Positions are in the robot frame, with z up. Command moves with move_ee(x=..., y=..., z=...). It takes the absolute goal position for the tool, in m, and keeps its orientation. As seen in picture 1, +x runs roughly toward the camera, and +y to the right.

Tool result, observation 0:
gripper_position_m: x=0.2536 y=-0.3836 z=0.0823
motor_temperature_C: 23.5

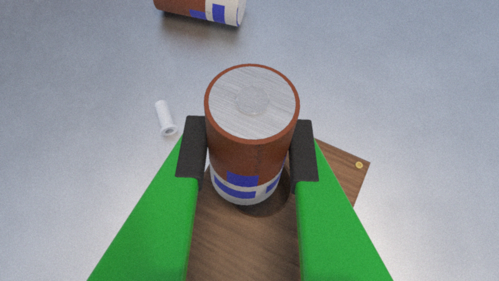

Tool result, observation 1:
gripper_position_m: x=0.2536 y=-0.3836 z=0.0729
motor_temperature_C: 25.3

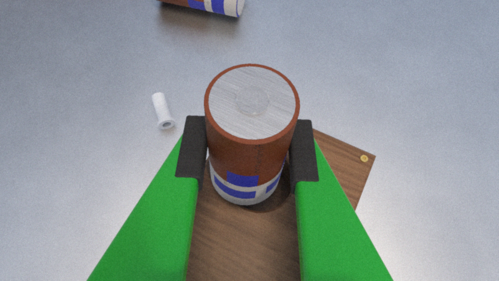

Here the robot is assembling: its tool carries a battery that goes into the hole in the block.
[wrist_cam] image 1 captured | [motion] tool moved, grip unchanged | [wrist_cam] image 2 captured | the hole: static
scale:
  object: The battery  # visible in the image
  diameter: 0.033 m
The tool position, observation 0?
x=0.2536 y=-0.3836 z=0.0823

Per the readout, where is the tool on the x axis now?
0.2536
